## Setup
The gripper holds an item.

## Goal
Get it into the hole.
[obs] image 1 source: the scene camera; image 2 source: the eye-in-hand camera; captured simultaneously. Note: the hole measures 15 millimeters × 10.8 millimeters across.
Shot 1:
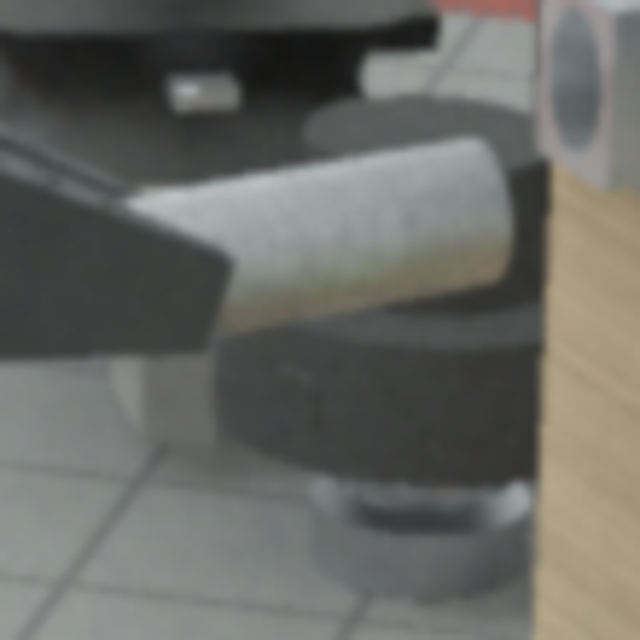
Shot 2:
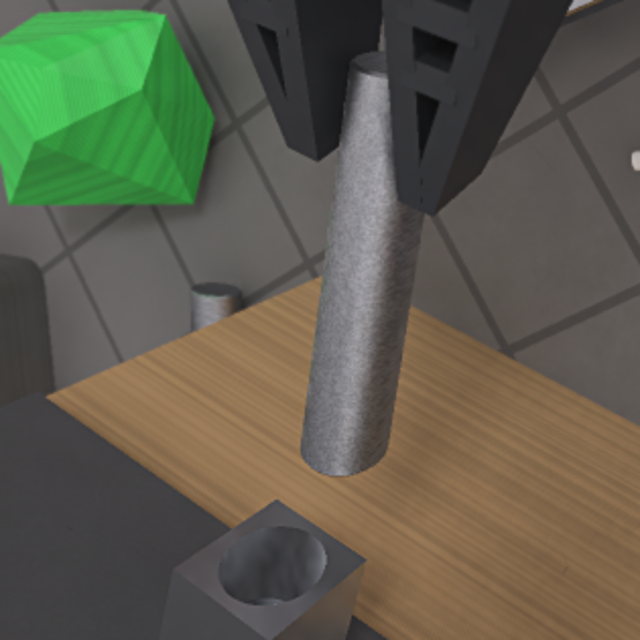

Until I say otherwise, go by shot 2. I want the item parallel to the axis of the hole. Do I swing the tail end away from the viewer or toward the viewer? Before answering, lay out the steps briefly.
If it were straight, the item would be seen about 55° from end-on
It's seen about 59° from end-on
Its tail end leans 59 - 55 = 4° away from the viewer, so its tip points toward the viewer
So: Toward
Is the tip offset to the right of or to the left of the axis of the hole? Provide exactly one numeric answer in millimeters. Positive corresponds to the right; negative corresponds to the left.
4.9
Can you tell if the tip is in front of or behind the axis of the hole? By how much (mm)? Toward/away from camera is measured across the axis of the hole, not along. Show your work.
Shot 2: tip at (344, 447), hole at (273, 564)
Shot 1: tip at (484, 210), hole at (575, 81)
Let g be the gap along the axis, d the offset away from shot 2's camera, and s the offset to the right in shot 2
s ≈ 4.9 mm
In shot 2 it looks 14.8 mm out along the axis: 0.76 g + 0.65 d - 0.02 s = 14.8
In shot 1 it looks 11.4 mm across the axis (down is positive): 0.99 d + 0.15 s = 11.4
Solving: g = 10.4 mm, d = 10.8 mm
So: 10.8 mm behind
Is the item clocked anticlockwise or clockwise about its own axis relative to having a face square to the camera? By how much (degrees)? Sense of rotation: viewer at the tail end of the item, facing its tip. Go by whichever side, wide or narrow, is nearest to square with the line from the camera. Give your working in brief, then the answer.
Across its tip, its midline runs from (310, 436) to (379, 459)
Square to the camera, that would run from (307, 442) to (382, 452)
So it's rolled about 19° clockwise
So: 19° clockwise
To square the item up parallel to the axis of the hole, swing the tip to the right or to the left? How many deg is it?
5° left
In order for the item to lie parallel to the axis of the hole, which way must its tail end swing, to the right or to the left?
Right
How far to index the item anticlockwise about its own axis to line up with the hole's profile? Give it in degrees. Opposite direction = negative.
-13
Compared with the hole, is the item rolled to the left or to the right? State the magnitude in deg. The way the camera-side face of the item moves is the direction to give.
13° right
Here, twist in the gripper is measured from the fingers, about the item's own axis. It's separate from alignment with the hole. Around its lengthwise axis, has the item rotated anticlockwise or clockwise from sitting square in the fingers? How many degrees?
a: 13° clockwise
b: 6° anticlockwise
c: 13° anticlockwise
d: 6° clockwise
c
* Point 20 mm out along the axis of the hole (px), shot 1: (398, 103)
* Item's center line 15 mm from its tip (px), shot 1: (360, 233)
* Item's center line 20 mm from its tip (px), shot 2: (365, 298)
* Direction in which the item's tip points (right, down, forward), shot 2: [-0.14, 0.95, 0.28]
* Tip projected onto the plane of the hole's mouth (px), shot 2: (327, 515)
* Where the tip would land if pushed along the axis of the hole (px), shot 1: (574, 198)
